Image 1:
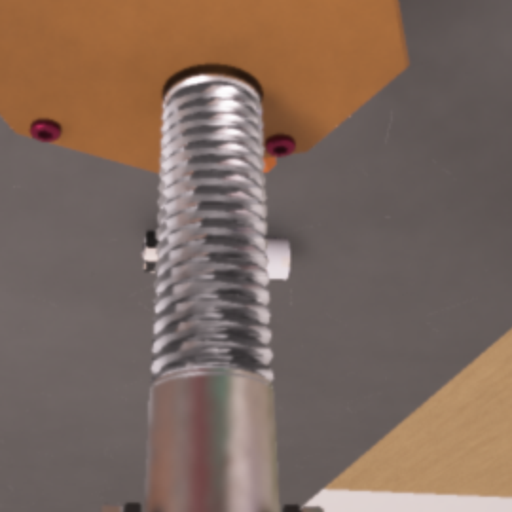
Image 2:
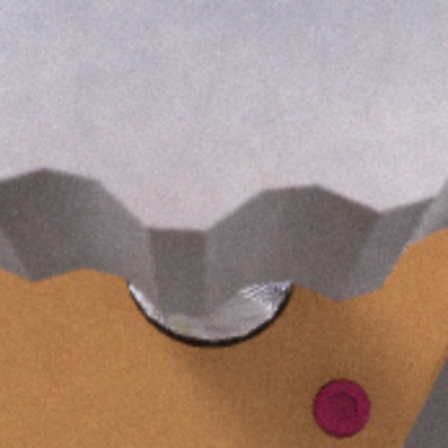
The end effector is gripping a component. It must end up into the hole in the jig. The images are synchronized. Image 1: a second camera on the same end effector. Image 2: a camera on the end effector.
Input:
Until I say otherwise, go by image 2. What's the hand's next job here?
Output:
It's lined up and straight, so guide it straight in.
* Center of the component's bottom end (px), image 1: [212, 101]
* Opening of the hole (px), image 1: [212, 95]
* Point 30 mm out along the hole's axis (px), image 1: [211, 230]
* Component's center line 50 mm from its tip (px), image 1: [211, 352]
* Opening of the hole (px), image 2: [211, 261]
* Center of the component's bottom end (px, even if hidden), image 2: [211, 258]
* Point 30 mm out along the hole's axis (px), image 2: [211, 196]
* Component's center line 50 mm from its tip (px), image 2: [212, 125]
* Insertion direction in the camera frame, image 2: [0.00, 0.28, 0.96]
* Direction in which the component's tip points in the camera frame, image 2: [-0.01, 0.28, 0.96]
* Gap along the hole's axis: 1.6 mm
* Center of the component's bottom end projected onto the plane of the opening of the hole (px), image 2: [211, 261]
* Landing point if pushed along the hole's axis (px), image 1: [212, 95]
